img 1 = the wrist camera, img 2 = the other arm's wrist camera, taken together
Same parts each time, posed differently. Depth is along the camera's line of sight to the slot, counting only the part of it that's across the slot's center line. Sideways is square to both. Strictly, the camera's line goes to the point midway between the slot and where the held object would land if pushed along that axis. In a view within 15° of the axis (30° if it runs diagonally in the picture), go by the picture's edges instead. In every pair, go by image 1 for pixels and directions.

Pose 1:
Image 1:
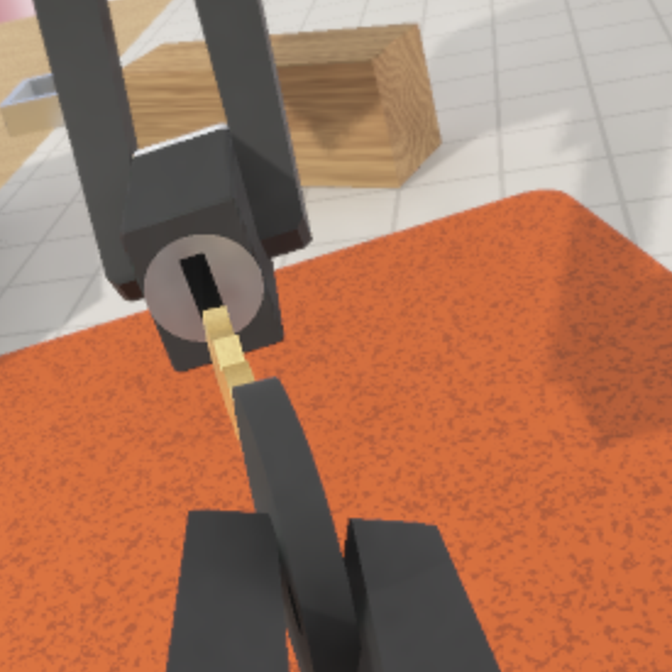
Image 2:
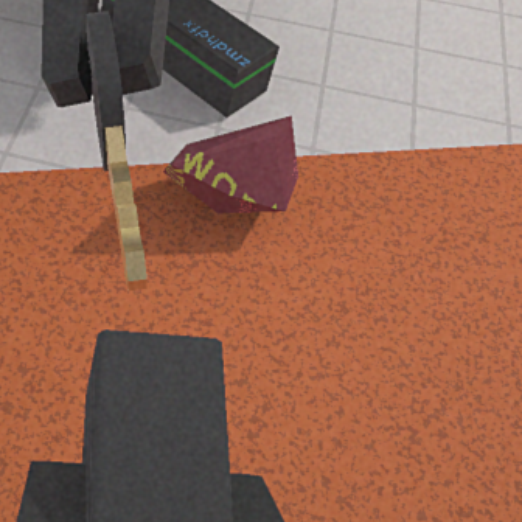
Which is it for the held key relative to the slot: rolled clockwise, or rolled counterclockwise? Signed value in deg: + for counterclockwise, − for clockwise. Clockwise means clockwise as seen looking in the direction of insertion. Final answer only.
-8
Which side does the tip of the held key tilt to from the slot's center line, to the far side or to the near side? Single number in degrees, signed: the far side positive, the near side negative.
2
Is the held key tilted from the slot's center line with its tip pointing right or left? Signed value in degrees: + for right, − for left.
-9

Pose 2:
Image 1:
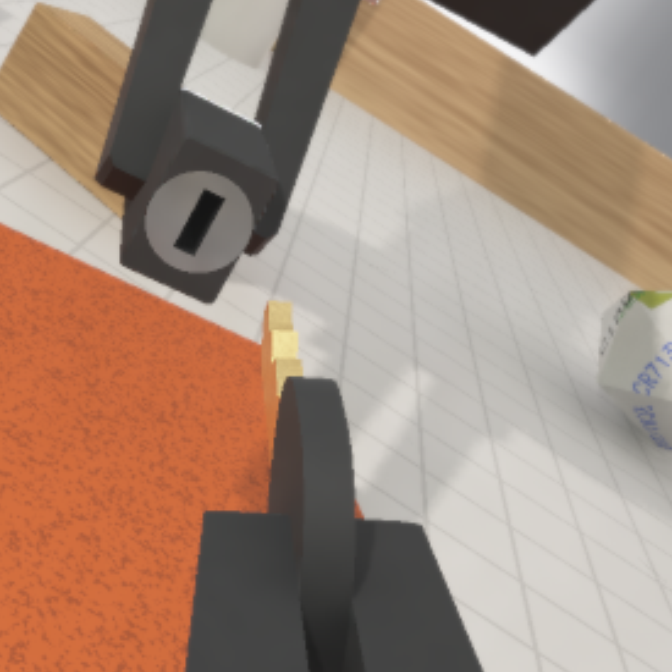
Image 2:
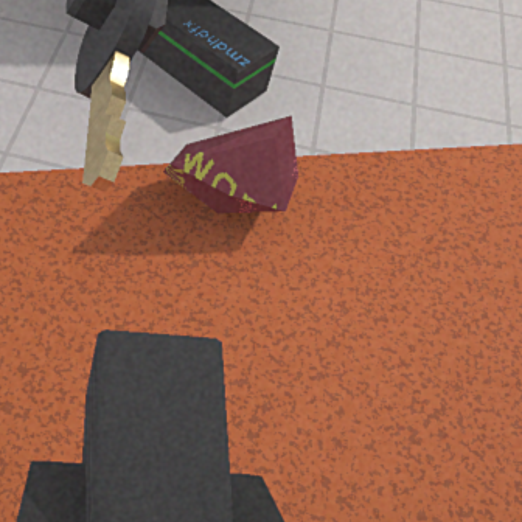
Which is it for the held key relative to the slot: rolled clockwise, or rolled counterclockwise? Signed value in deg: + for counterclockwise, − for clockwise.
23
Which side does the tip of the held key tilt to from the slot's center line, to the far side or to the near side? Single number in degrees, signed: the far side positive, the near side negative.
-2
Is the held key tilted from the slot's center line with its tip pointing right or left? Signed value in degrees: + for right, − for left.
3

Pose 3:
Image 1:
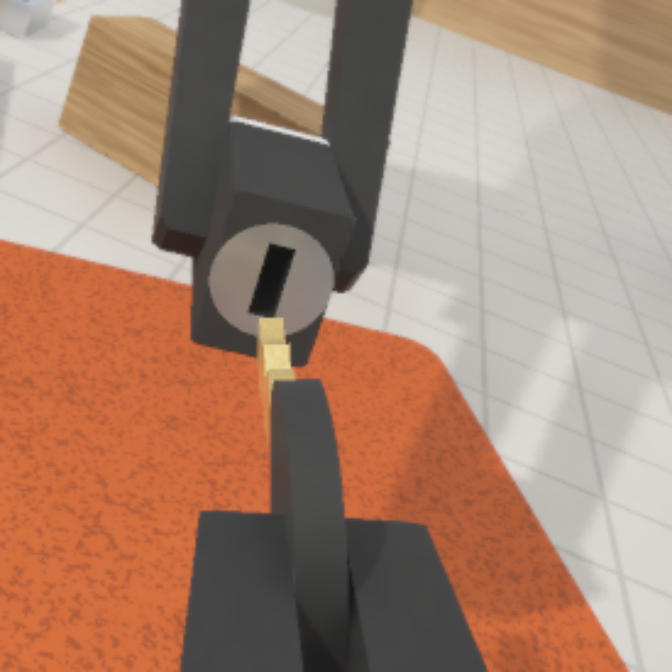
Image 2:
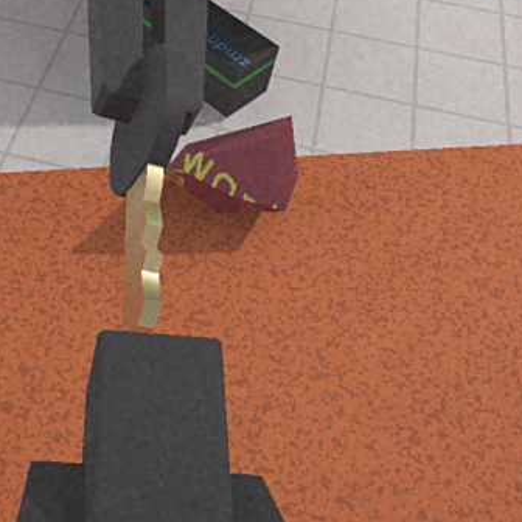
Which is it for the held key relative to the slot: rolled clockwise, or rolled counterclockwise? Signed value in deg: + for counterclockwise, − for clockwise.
16
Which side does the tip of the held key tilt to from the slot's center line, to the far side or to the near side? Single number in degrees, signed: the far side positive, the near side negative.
3
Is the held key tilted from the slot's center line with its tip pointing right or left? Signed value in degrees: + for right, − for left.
-1

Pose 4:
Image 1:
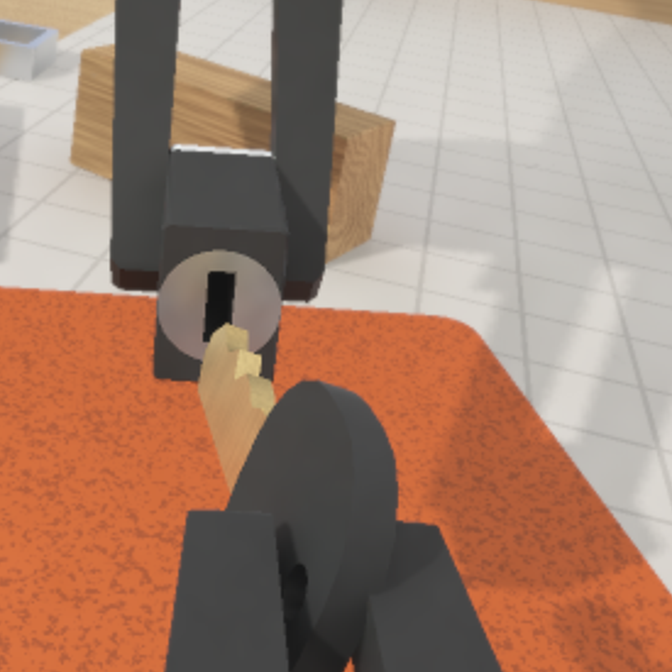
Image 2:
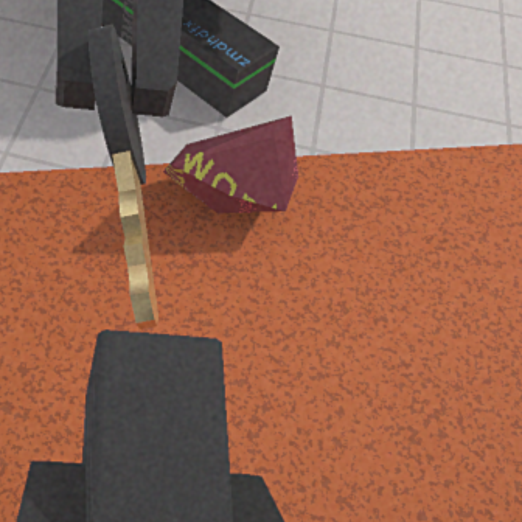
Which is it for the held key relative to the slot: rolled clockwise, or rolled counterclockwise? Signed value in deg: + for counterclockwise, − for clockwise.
-19
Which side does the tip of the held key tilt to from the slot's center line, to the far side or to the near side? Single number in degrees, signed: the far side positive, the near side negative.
4
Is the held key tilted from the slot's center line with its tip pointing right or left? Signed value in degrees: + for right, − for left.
-8

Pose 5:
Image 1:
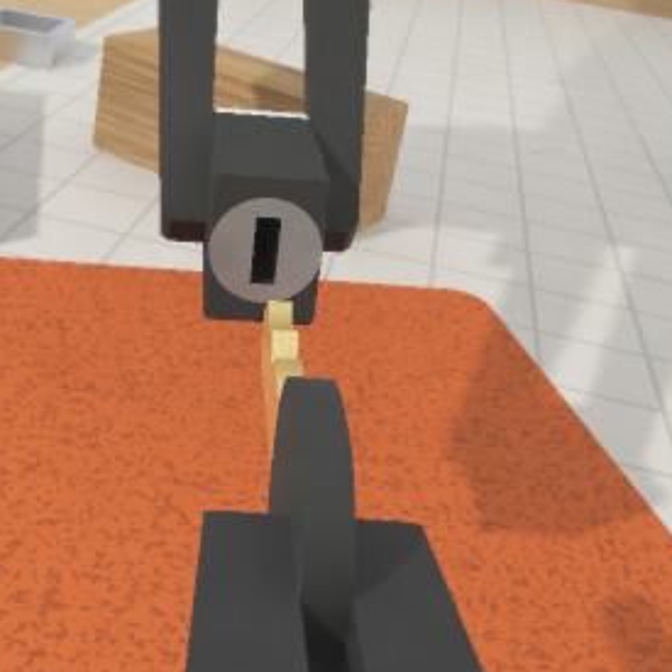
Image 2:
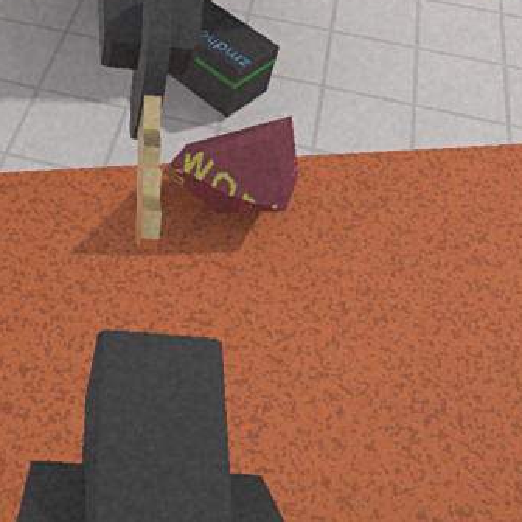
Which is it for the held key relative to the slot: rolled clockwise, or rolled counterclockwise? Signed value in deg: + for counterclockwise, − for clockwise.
0
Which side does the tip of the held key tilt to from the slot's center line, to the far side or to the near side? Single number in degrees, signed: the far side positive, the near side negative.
0
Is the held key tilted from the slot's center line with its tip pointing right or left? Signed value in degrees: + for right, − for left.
0

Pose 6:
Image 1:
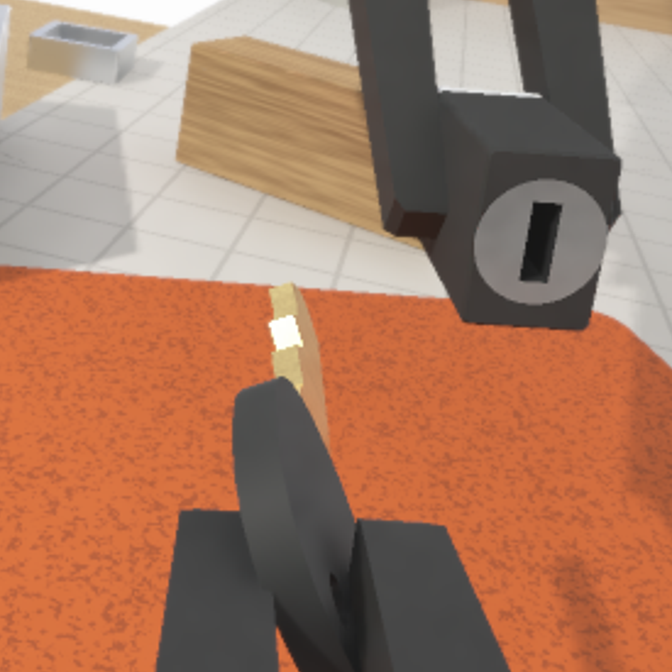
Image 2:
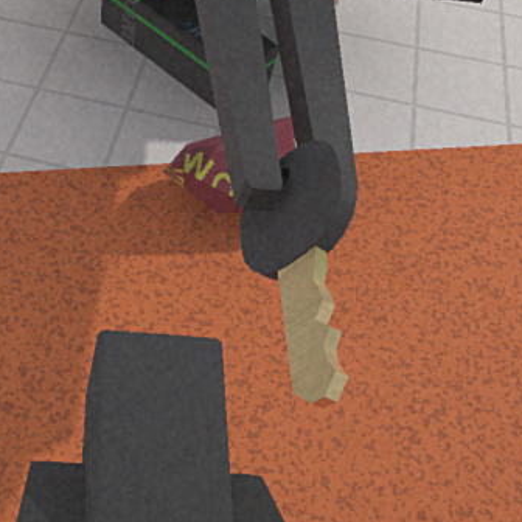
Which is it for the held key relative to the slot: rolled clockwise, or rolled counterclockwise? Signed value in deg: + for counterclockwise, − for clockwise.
27
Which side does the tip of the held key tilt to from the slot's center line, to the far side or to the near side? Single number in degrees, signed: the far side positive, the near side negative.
-4
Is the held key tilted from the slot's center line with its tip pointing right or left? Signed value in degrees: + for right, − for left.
4
